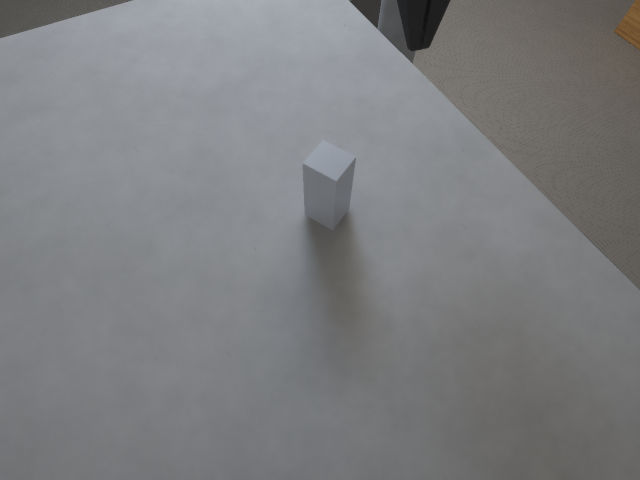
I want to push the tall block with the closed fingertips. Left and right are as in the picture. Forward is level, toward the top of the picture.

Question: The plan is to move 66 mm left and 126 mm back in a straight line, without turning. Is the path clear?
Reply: Yes.
